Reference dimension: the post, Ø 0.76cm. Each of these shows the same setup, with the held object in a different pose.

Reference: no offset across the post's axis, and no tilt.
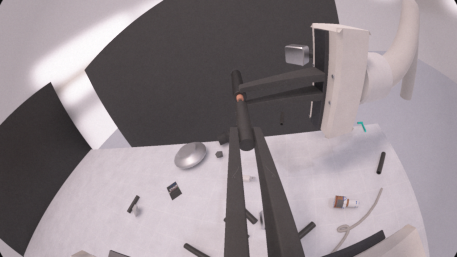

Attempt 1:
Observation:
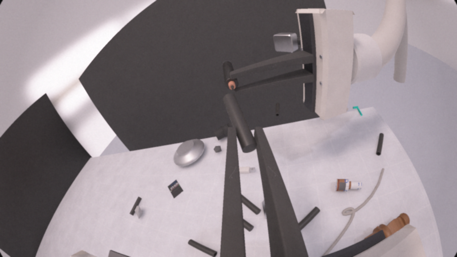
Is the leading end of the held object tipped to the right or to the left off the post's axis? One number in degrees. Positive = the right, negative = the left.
-9
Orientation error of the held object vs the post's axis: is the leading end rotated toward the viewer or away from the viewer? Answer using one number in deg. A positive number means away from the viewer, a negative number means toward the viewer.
-17
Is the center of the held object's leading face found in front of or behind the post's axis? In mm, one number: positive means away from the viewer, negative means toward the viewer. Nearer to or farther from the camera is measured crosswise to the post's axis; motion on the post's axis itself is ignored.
0
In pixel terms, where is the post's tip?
(232, 88)

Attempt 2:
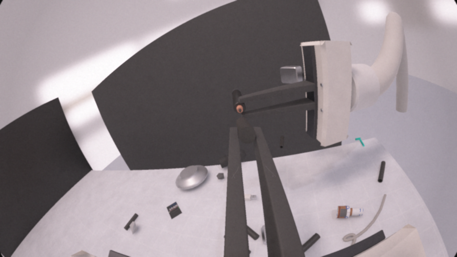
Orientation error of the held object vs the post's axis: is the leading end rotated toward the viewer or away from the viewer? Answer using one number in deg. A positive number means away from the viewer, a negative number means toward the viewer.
+14
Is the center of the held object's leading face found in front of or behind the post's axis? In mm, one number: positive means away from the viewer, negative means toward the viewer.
+5
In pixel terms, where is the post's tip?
(240, 111)

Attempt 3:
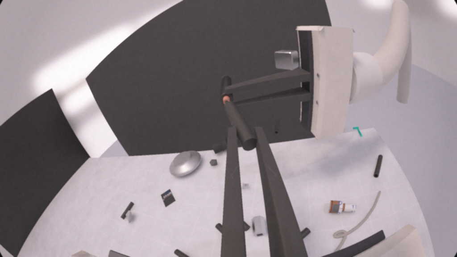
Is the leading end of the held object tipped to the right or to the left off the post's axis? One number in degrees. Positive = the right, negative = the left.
-14
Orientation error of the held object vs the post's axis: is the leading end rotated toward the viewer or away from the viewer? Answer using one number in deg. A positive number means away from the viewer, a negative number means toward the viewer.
-5
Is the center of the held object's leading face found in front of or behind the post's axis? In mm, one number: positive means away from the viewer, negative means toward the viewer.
-2
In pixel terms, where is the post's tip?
(226, 103)

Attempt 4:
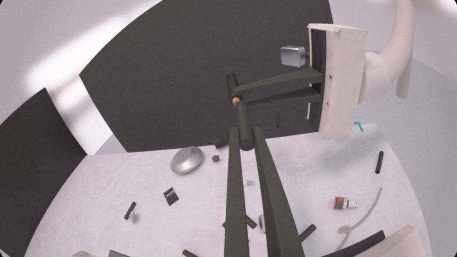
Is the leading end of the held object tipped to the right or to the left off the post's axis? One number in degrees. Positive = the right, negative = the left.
+2
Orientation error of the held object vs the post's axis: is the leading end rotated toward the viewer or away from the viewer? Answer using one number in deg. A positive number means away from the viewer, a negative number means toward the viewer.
-1
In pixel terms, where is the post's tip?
(237, 106)

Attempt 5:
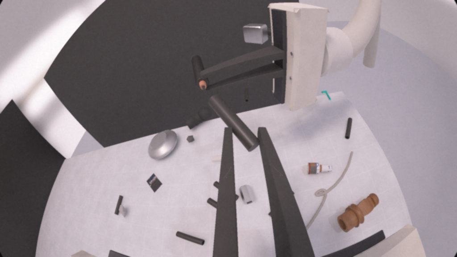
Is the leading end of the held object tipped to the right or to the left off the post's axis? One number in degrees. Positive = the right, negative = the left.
-19
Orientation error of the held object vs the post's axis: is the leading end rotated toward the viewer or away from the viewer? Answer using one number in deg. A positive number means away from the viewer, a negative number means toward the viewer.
-16
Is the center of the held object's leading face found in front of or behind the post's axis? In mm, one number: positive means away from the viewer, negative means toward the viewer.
-3
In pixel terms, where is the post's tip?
(204, 89)

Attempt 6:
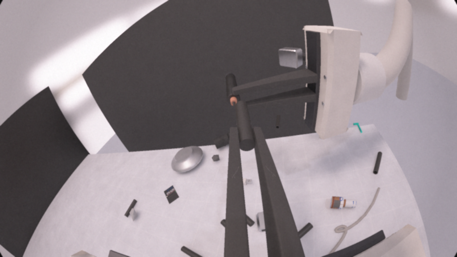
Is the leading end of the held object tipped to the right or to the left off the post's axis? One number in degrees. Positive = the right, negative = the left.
+1
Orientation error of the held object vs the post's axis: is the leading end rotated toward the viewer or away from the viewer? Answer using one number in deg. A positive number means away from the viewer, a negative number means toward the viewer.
-1
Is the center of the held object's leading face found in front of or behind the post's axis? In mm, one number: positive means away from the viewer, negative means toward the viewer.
-2
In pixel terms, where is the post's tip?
(234, 105)

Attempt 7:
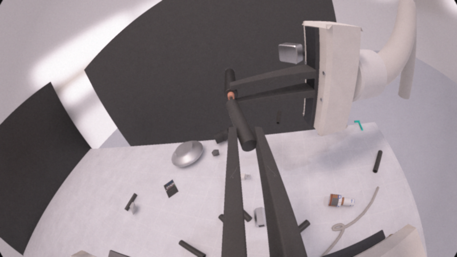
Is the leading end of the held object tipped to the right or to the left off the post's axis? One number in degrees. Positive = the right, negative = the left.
-11
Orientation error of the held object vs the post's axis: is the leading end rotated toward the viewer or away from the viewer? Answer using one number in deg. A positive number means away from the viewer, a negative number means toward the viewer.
-4
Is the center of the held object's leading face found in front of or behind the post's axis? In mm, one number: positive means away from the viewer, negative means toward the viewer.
-2
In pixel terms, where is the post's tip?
(231, 100)
